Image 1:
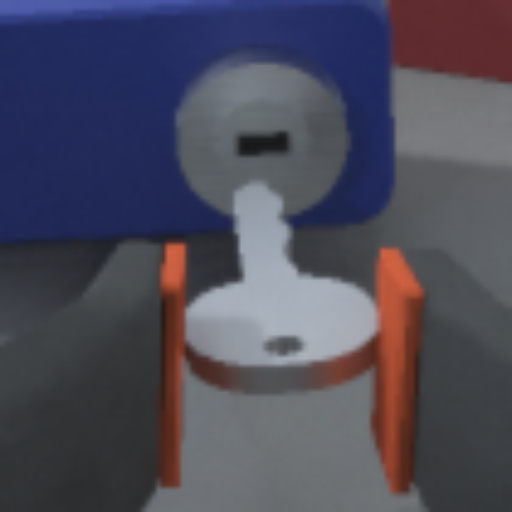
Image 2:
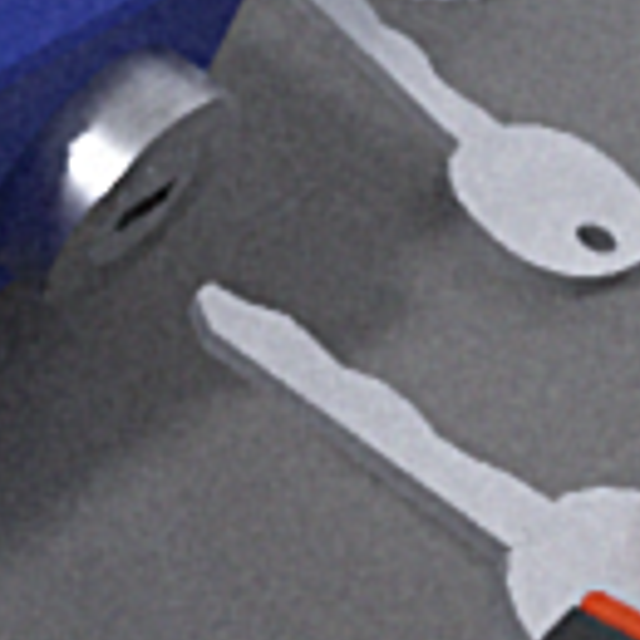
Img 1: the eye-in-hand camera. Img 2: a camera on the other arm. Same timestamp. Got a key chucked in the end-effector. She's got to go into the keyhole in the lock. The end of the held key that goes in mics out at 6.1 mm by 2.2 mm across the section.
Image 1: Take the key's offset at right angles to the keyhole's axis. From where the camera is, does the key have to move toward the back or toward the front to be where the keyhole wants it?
front
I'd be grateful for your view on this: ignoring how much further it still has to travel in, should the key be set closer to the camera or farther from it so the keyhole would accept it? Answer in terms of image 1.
closer
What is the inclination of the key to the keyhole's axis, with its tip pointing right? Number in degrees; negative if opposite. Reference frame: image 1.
-2.5
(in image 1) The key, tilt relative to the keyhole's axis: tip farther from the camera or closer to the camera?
farther
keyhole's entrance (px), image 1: [262, 144]
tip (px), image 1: [257, 190]
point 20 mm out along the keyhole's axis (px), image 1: [266, 212]
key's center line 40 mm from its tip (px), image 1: [281, 337]
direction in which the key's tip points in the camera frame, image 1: [-0.01, -0.42, 0.91]
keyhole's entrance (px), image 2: [143, 206]
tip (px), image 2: [199, 297]
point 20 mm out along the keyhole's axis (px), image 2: [341, 369]
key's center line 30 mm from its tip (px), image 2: [535, 540]
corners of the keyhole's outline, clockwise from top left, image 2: [122, 212], [176, 177], [164, 201], [110, 236]
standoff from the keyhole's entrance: 8.0 mm
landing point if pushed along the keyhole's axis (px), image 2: [124, 234]
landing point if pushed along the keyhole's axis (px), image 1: [256, 164]
